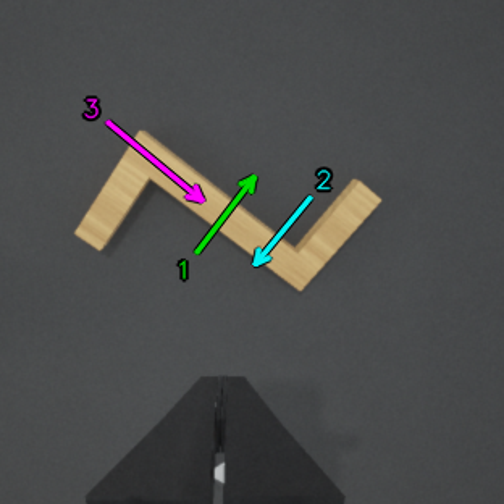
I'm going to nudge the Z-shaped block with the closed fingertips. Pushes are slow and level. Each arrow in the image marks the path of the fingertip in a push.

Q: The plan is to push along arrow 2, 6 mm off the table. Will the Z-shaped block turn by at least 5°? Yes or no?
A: Yes
